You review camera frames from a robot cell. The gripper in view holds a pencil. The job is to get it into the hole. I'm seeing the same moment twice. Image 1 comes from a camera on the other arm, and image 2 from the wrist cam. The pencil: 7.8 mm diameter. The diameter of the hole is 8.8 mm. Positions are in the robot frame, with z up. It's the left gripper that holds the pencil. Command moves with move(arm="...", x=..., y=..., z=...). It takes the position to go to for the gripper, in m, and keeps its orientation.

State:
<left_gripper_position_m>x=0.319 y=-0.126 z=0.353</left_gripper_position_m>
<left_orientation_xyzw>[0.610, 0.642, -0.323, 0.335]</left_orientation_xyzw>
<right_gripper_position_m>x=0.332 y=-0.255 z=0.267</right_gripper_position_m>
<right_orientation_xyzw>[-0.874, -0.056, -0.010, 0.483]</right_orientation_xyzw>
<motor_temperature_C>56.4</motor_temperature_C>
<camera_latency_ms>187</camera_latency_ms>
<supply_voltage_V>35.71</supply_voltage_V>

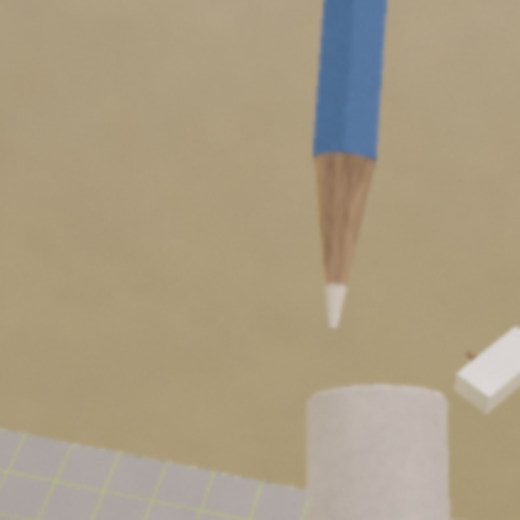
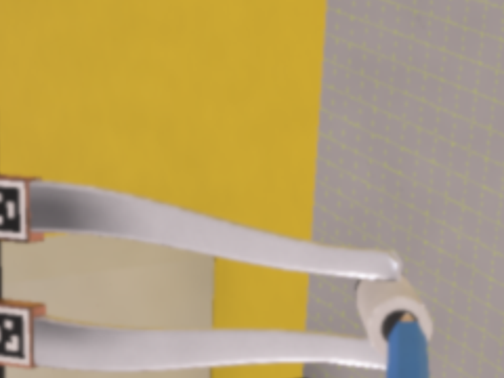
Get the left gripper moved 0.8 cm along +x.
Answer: move(arm="left", x=0.327, y=-0.126, z=0.353)
